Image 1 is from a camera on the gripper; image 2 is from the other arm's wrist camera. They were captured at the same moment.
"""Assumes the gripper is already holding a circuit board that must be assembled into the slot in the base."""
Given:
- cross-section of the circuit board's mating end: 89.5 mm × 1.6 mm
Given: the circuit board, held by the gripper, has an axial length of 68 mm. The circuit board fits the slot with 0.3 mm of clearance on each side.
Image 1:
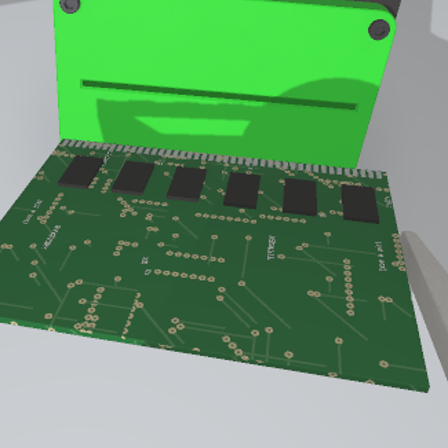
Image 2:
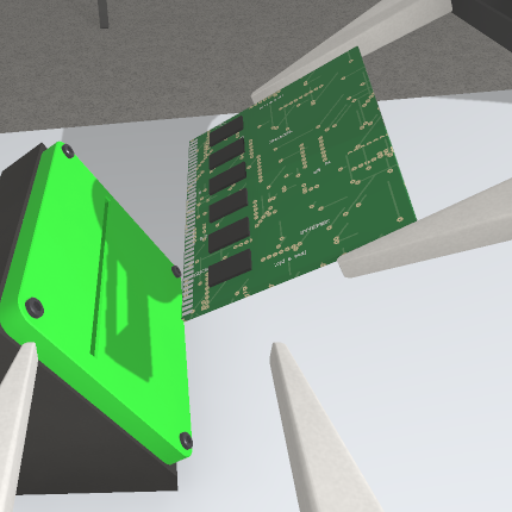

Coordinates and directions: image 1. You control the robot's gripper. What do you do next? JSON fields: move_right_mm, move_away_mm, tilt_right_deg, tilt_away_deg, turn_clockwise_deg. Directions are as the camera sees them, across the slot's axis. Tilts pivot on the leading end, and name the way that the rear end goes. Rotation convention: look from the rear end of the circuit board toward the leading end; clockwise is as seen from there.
{"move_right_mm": 0.6, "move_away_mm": -1.6, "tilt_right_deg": 8, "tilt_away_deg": 1, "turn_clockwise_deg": 4}
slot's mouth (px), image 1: (218, 96)
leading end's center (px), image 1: (216, 156)
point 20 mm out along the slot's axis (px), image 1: (218, 124)
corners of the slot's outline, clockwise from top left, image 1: (87, 81), (351, 104), (349, 110), (87, 87)
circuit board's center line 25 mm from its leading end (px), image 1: (202, 208)
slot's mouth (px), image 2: (102, 264)
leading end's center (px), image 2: (186, 219)
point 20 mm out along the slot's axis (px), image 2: (146, 237)
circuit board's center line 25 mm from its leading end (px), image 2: (251, 186)
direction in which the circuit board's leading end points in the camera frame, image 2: [-0.80, 0.36, 0.49]
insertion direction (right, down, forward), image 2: [-0.80, 0.46, 0.38]
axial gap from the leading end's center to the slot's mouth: 3.6 cm
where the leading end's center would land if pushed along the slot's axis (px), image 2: (104, 268)
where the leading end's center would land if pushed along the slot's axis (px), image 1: (216, 100)

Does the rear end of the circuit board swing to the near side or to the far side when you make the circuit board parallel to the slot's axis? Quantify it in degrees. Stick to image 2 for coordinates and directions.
7° to the far side

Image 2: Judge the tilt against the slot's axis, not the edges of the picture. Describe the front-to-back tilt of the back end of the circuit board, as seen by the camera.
Leaning toward the camera
